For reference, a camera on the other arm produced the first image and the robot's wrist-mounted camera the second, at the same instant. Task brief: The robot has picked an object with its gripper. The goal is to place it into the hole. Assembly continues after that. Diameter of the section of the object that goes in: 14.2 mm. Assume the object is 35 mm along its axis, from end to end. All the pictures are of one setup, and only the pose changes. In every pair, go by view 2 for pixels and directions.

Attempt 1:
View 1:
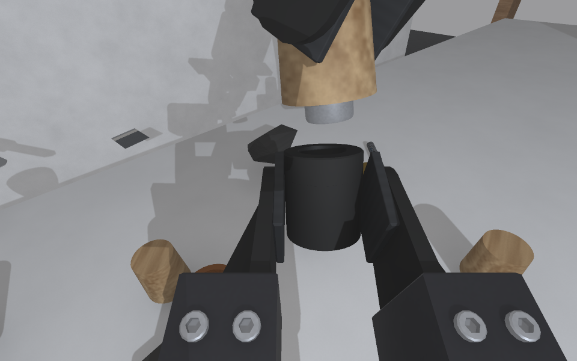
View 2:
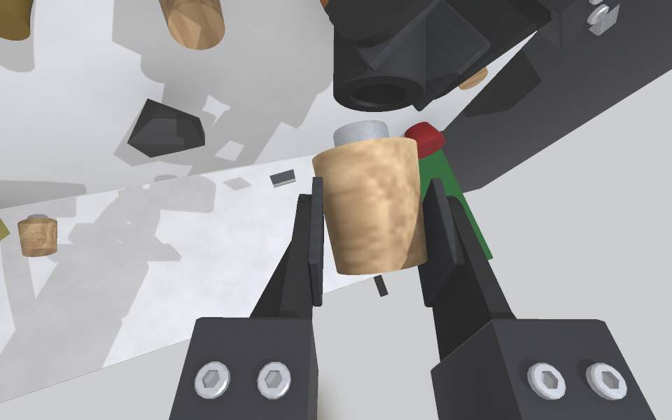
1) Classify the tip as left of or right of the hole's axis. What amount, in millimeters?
4.8 mm left
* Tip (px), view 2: [359, 129]

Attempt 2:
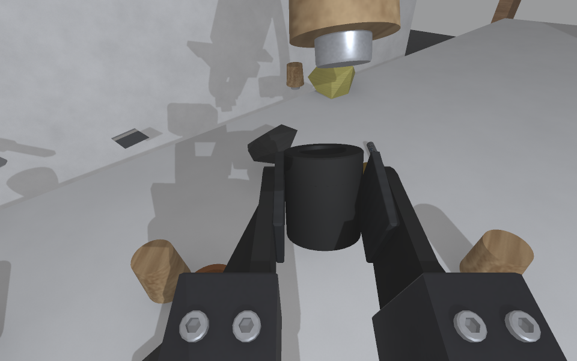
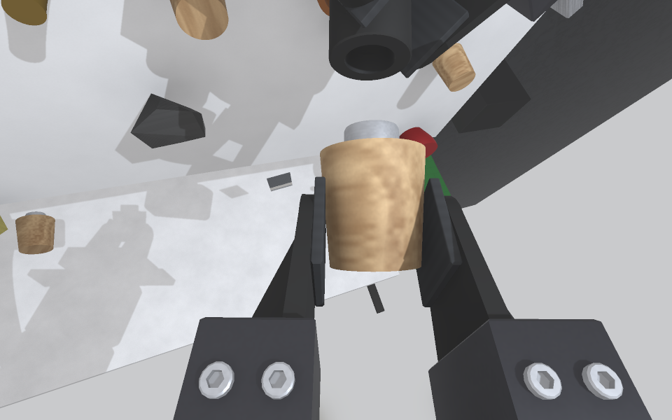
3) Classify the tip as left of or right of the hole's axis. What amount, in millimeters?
0.3 mm right
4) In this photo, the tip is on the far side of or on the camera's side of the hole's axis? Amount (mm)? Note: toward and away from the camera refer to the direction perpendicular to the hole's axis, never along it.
6.2 mm to the camera's side
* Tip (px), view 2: [371, 129]
